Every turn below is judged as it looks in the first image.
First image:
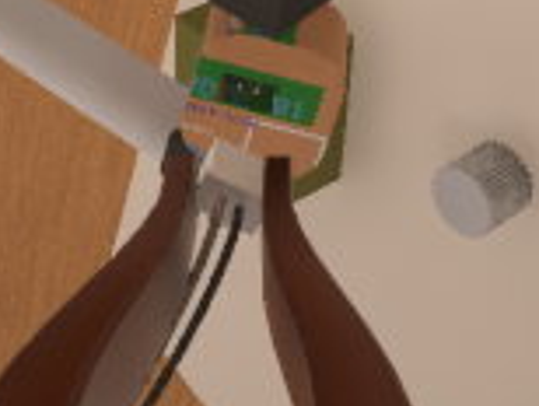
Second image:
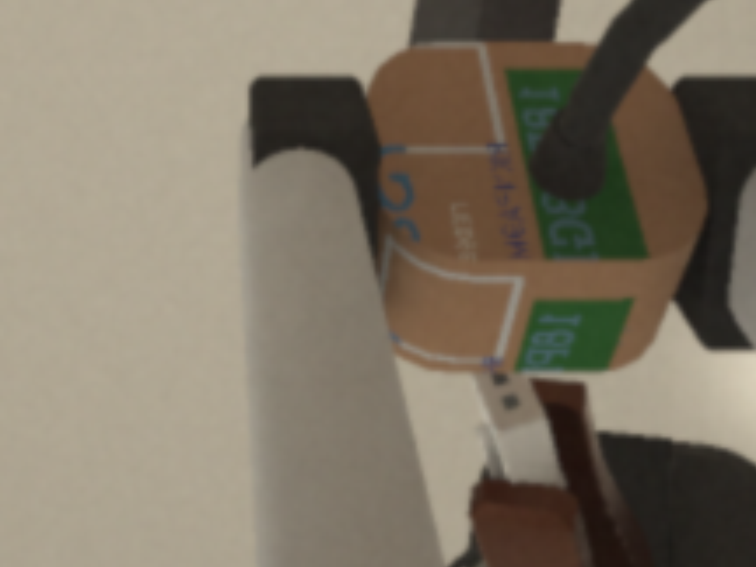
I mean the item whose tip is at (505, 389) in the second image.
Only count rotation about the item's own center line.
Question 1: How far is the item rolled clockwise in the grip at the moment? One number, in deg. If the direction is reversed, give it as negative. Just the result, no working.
28.3
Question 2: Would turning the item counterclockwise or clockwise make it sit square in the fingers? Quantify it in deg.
28.3° counterclockwise
